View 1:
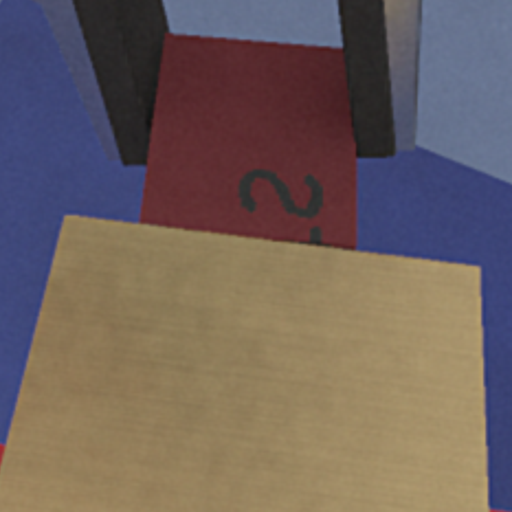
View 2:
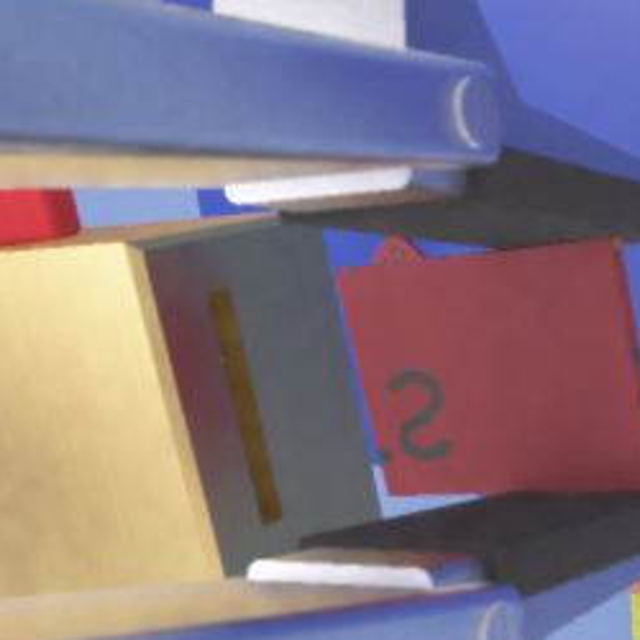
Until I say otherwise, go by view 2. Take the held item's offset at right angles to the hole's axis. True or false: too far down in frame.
False
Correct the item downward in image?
Yes
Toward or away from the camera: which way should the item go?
Toward the camera
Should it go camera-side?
Yes.
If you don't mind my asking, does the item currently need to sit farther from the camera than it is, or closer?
closer
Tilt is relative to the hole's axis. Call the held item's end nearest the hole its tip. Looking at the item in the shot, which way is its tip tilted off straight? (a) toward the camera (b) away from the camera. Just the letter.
b
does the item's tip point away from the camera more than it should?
yes
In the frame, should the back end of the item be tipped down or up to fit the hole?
down
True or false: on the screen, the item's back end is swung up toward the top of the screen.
True
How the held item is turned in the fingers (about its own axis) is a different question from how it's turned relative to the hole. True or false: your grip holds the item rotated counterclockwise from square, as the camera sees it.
True
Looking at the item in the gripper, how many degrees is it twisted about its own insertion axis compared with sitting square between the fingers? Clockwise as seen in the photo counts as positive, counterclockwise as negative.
-13°
